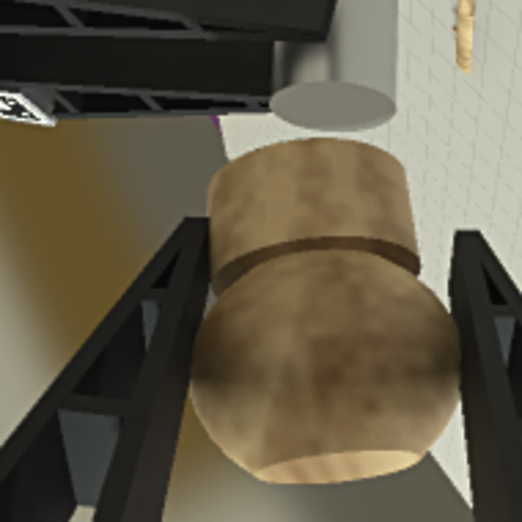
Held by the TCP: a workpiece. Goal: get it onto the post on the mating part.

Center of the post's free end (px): x=332, y=108
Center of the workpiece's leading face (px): x=307, y=188
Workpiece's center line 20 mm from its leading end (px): x=319, y=305
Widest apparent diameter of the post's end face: 127 px
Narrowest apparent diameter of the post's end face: 51 px
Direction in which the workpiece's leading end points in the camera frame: [-0.11, -0.80, 0.59]
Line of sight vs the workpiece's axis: 62°
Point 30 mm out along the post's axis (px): x=324, y=283
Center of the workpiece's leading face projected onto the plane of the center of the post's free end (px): x=312, y=102
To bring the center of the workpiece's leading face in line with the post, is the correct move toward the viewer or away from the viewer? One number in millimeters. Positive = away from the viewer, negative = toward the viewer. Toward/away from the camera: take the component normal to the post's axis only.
1.9
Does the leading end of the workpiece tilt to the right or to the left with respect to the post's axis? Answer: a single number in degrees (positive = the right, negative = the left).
-8
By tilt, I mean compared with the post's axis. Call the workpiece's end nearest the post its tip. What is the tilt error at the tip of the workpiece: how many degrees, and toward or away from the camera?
10° away from the camera
